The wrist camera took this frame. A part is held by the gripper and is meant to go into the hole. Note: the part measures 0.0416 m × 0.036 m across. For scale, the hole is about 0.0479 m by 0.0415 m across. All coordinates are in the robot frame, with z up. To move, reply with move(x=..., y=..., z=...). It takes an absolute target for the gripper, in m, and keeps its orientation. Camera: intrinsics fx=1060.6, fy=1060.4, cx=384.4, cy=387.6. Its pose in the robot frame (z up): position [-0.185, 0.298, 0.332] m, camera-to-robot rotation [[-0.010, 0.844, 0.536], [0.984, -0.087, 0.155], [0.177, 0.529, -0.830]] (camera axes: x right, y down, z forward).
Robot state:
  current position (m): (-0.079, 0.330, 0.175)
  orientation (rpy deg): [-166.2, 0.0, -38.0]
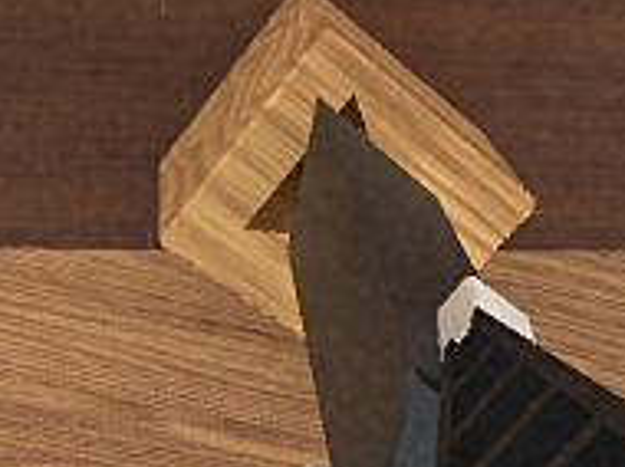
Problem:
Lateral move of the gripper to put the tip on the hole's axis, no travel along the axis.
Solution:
move(x=-0.069, y=0.330, z=0.175)
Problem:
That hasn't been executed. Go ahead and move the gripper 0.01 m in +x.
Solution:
move(x=-0.069, y=0.330, z=0.175)
